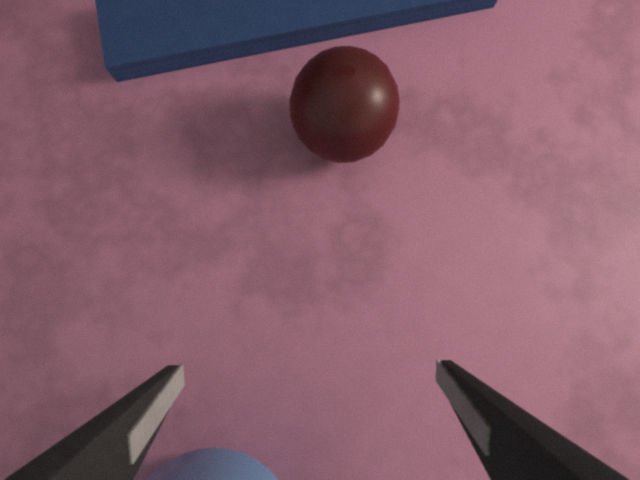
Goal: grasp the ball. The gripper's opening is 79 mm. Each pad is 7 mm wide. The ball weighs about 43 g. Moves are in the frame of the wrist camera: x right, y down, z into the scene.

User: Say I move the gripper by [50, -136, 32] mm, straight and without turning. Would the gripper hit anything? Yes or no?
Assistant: No

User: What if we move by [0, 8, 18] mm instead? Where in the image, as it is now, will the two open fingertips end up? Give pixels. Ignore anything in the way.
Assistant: [202, 378] and [420, 374]

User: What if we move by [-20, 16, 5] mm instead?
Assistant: [126, 418] and [369, 413]

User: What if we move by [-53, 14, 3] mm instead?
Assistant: [21, 415] and [269, 410]
